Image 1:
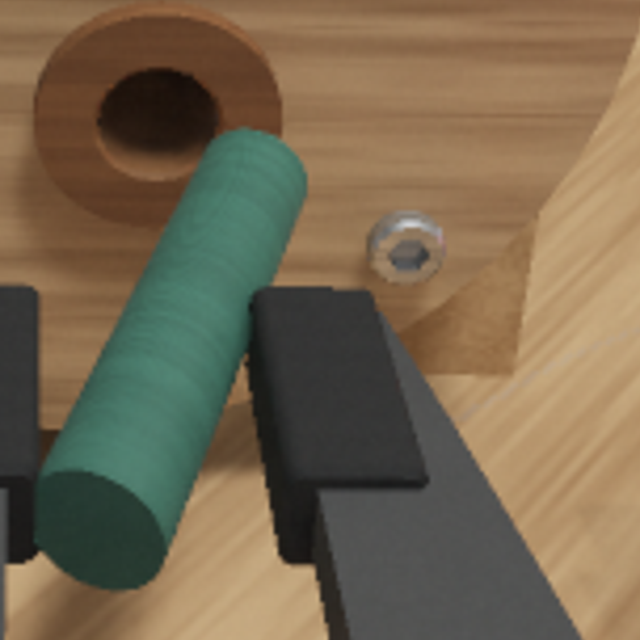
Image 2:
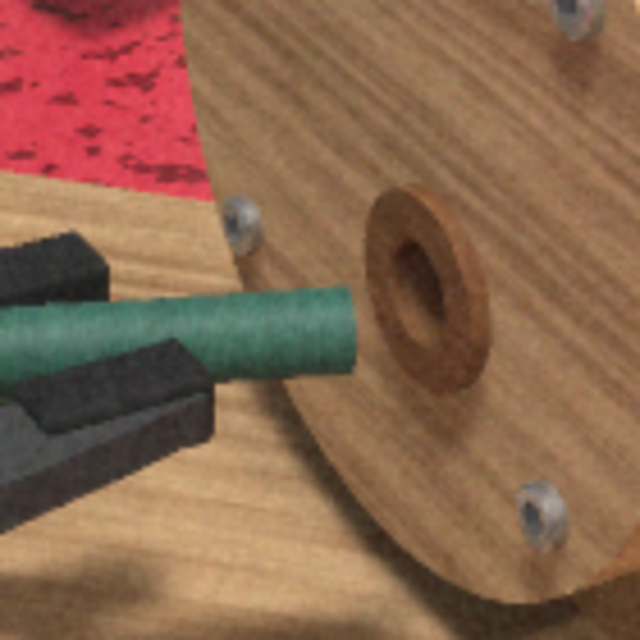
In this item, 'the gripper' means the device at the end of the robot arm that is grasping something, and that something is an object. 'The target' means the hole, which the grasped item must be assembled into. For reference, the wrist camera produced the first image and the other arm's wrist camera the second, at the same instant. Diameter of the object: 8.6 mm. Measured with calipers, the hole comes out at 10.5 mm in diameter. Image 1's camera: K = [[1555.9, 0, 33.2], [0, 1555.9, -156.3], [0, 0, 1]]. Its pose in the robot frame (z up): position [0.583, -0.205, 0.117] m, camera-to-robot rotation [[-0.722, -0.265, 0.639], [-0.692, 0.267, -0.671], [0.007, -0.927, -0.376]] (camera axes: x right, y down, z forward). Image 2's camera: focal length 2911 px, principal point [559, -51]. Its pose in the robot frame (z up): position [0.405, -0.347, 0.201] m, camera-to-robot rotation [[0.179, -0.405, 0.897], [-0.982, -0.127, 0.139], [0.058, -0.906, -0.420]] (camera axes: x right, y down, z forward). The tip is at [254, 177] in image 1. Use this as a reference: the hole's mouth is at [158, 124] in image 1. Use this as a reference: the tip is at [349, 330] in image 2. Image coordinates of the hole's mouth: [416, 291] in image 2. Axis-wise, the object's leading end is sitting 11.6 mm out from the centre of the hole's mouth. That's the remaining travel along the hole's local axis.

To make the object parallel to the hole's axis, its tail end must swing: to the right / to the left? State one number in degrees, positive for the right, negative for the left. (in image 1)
21

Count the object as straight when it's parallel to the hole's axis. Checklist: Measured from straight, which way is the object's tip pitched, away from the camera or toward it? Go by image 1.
The tip is pitched 4° away from the camera.

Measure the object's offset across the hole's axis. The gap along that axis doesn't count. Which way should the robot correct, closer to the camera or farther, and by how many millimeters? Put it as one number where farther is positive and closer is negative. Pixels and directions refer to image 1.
+1 mm

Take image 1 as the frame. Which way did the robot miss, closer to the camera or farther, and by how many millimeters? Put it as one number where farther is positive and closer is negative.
-1 mm
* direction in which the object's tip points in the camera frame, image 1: [0.36, -0.35, 0.86]

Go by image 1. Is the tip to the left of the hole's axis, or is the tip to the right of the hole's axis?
right

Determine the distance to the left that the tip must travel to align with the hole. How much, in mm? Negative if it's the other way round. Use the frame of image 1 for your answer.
7
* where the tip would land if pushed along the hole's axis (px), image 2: [451, 300]
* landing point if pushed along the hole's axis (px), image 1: [236, 99]
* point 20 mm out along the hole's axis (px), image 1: [177, 271]
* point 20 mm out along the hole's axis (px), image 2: [241, 342]

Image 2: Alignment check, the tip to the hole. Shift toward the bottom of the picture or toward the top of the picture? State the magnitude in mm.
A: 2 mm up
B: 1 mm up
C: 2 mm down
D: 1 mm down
A

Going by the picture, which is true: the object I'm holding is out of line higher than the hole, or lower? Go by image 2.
lower
